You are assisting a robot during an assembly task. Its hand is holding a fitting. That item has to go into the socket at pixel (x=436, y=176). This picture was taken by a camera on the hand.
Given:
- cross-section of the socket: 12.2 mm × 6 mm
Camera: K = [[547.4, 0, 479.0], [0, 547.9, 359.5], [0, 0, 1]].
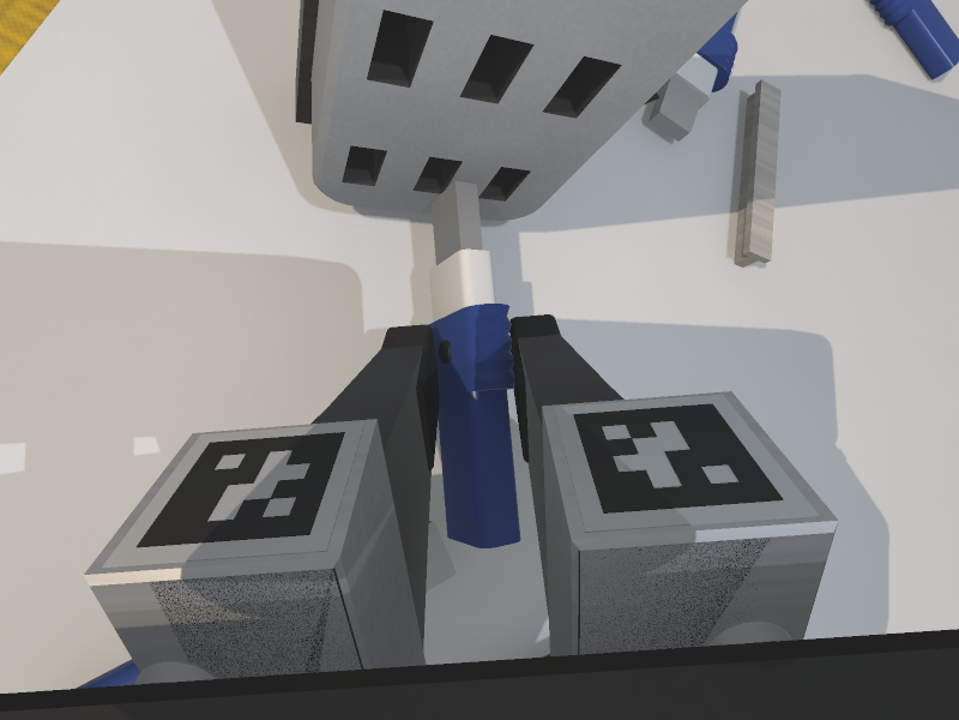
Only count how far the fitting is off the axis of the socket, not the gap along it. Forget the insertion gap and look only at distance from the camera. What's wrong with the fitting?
Too far from the camera.
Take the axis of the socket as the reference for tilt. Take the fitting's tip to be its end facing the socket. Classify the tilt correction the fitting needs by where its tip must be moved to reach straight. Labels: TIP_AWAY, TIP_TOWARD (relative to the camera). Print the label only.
TIP_AWAY
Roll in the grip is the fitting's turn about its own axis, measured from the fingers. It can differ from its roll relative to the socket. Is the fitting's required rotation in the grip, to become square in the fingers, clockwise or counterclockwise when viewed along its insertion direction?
Counterclockwise
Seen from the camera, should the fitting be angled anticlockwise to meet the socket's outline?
Yes
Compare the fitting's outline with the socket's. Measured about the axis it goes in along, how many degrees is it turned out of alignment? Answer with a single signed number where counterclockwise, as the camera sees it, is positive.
-8 degrees
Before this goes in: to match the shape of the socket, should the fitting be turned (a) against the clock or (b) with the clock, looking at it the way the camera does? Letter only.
a
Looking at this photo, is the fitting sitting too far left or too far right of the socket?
It's sitting too far right.
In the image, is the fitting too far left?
No
